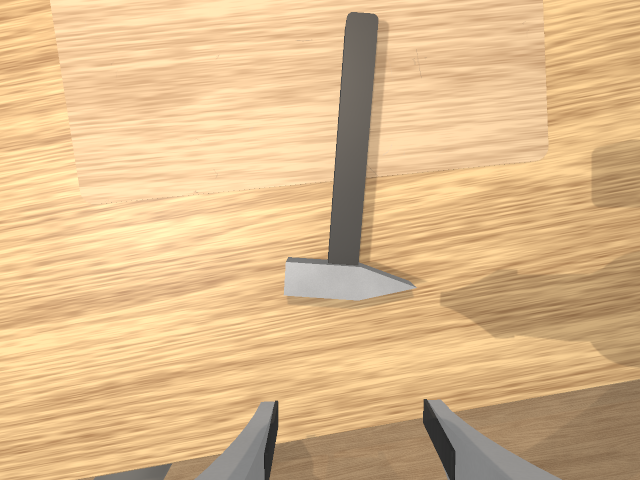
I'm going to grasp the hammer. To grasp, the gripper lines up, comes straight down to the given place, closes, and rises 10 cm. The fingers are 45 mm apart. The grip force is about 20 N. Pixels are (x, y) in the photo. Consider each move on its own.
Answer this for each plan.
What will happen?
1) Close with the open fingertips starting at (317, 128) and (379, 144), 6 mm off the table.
It swings in the fingers, since they grip too far from its center of mass.
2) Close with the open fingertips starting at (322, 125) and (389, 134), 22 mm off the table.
The fingers miss it, and close on air.
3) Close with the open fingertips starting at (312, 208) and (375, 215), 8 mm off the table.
It's held firmly, and lifts cleanly.
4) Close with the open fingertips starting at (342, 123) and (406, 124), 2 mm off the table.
A finger hits the hammer on the way in.
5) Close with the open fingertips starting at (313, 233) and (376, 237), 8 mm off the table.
It's held firmly, and lifts cleanly.
